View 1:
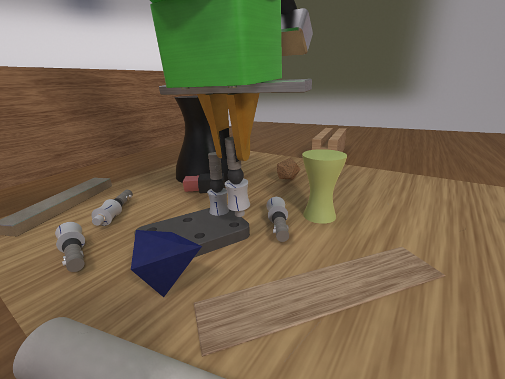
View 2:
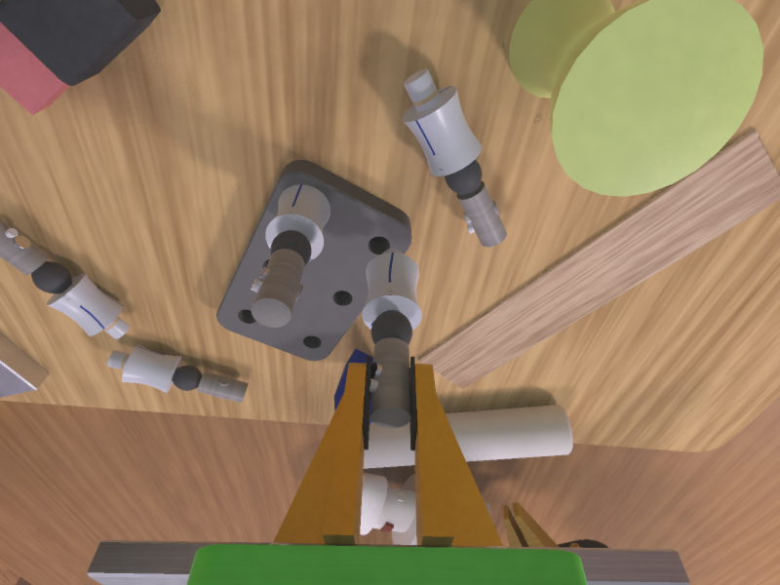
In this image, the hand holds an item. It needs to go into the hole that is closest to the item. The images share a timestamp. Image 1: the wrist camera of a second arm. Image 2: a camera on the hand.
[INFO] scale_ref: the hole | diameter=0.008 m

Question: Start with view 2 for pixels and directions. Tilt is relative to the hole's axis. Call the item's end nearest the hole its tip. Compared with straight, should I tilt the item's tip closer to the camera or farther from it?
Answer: Farther from the camera.

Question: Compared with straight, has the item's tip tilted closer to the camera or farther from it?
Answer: Closer to the camera.

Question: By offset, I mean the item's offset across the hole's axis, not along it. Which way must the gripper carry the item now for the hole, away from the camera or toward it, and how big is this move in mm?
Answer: Away from the camera, 1.9 mm.

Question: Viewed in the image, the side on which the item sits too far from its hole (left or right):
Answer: Right

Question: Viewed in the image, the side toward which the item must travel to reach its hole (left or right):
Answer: Left

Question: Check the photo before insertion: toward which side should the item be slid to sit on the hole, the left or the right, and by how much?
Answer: The left, 4.9 mm
